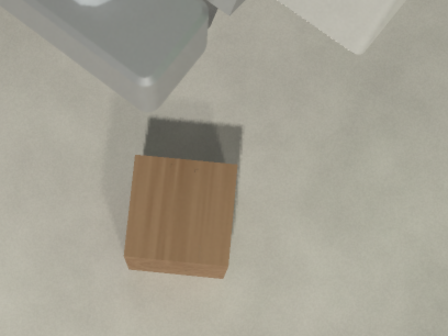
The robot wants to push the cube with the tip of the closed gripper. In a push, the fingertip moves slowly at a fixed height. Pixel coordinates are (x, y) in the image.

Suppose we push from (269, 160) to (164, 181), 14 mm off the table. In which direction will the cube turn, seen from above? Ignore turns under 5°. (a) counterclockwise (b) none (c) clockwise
a
